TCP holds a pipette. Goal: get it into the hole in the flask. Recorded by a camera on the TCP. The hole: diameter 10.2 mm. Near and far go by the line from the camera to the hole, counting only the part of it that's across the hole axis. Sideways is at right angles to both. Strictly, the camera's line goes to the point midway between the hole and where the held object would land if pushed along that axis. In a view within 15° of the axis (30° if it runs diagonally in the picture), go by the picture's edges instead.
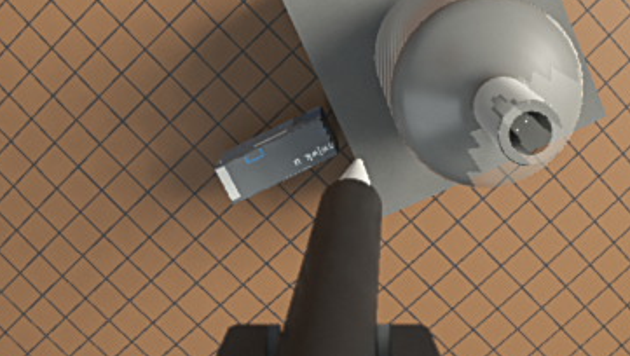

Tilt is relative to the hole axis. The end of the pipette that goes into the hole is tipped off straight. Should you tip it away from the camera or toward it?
toward

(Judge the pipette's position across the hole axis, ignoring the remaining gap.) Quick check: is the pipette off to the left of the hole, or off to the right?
It's off to the left.

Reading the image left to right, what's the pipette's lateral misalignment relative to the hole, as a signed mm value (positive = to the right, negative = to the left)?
-36.4 mm

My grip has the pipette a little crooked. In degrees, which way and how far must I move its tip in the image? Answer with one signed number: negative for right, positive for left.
3°

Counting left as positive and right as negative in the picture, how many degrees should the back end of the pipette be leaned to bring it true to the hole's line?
-3°

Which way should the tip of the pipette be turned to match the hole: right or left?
Left
